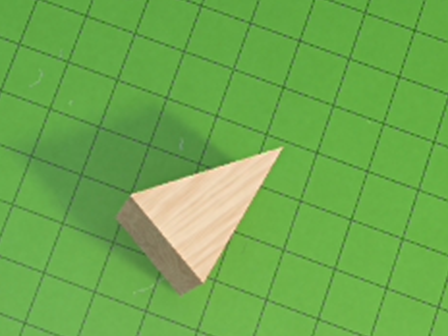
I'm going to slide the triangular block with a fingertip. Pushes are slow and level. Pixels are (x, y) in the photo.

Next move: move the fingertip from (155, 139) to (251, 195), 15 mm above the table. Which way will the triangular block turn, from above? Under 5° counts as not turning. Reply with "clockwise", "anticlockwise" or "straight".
clockwise
